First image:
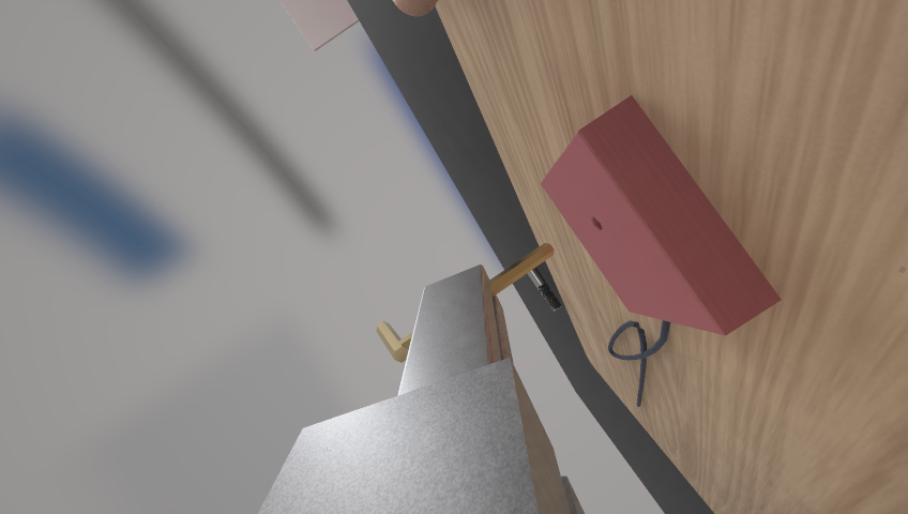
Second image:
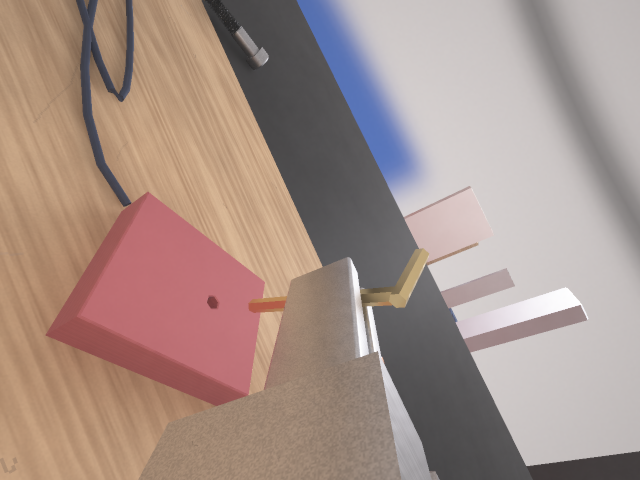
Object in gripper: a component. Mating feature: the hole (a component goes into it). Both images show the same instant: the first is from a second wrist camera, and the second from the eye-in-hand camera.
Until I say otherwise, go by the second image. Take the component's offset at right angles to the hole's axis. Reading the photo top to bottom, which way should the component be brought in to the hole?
Toward the top

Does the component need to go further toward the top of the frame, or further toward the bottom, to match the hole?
Further toward the top

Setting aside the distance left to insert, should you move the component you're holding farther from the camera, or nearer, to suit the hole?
Farther

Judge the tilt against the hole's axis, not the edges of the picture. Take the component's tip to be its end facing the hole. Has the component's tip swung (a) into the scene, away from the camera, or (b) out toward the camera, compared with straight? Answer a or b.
a

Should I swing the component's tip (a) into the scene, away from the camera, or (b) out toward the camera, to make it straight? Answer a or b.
b

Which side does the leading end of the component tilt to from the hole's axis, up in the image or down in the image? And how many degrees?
up, 12 degrees

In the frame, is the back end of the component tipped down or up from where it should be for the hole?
down
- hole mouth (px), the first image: [596, 224]
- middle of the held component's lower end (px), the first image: [549, 248]
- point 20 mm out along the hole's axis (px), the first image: [548, 255]
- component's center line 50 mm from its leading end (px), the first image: [422, 335]
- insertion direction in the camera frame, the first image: [0.83, -0.55, -0.02]
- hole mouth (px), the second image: [213, 302]
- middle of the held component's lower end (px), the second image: [252, 306]
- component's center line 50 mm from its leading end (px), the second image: [374, 297]
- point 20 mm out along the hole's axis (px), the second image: [250, 284]
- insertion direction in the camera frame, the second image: [-0.82, 0.40, 0.41]
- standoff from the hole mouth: 20 mm
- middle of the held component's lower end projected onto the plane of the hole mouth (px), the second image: [213, 323]
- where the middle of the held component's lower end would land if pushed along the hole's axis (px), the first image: [601, 214]
